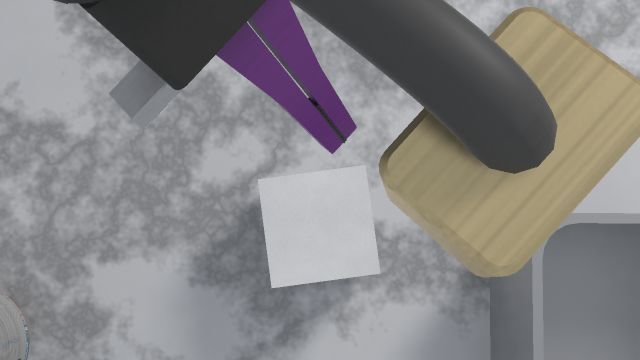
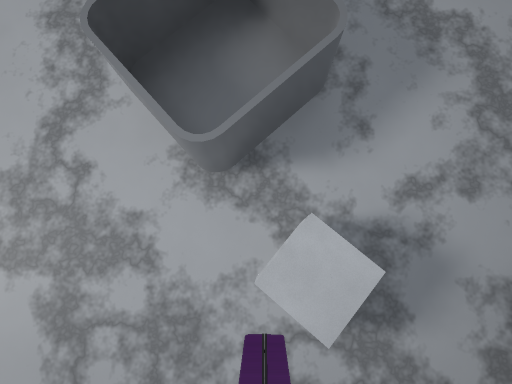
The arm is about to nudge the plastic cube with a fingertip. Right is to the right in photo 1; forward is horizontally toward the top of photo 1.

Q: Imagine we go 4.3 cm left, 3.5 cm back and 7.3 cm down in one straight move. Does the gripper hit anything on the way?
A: Yes.
